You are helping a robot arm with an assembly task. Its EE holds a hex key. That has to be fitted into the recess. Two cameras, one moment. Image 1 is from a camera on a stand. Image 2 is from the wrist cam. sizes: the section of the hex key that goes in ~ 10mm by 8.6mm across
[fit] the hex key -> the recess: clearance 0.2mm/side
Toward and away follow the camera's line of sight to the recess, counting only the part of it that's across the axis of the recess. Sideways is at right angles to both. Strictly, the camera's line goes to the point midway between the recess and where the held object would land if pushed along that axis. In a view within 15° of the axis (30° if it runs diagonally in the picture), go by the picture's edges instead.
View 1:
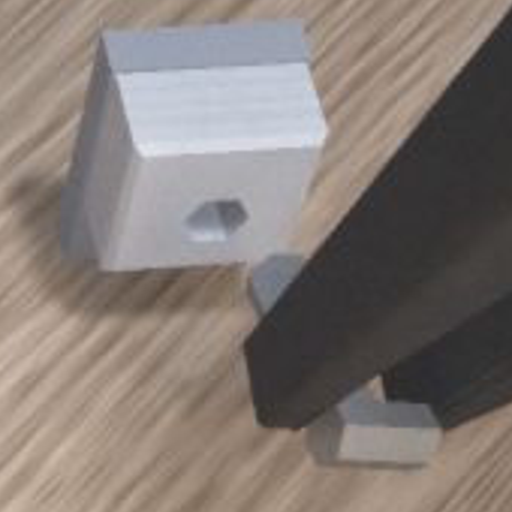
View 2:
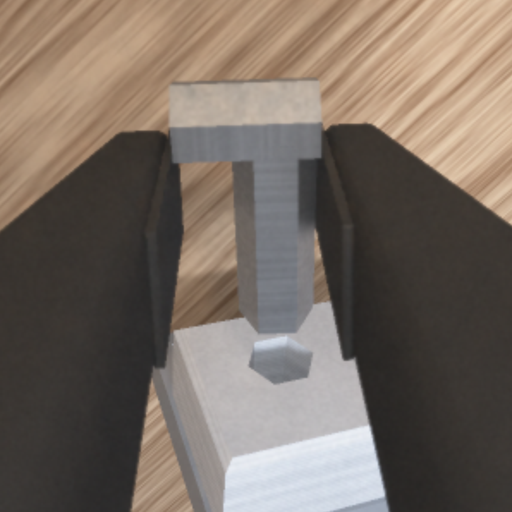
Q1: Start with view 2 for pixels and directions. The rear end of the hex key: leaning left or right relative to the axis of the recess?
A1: Left
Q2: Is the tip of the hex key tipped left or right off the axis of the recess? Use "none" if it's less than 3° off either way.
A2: Right
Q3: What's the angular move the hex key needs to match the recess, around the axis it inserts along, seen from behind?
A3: 16.6 degrees counterclockwise
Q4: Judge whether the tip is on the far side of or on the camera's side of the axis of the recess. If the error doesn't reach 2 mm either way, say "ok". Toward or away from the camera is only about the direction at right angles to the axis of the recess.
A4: Camera's side
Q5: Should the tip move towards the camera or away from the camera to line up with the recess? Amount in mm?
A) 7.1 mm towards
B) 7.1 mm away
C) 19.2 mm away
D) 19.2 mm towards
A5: B
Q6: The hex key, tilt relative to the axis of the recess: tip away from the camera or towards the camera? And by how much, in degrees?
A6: Away, 7.1°
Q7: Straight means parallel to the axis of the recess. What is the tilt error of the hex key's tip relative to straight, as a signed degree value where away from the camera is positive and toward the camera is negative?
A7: +7.1°
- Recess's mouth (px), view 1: (215, 220)
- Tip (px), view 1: (273, 272)
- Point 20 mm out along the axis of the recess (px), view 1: (244, 323)
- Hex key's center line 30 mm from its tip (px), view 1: (347, 421)
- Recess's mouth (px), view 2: (281, 359)
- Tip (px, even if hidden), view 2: (276, 311)
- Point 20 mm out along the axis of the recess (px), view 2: (291, 254)
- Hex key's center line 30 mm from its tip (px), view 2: (274, 135)
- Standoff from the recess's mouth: 15.7 mm
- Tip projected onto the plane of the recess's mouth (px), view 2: (268, 394)
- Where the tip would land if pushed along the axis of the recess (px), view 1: (250, 192)
